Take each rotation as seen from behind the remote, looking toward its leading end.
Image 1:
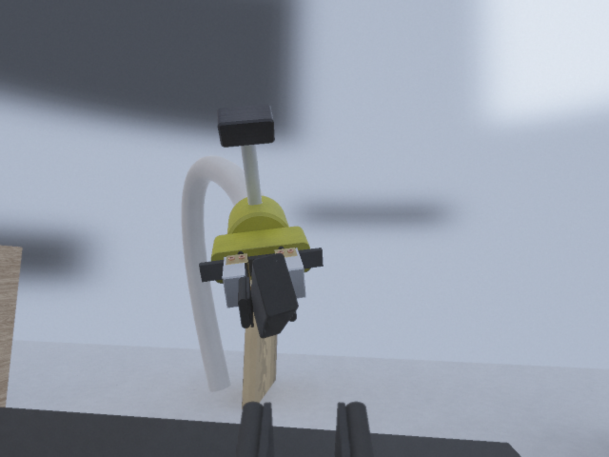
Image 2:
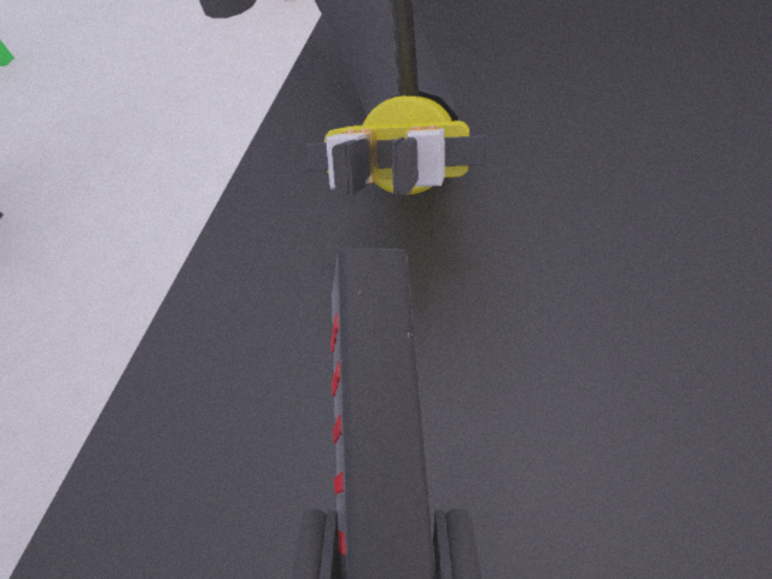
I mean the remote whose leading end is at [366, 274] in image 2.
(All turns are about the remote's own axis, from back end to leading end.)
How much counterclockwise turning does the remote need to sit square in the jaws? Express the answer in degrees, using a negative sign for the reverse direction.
+8
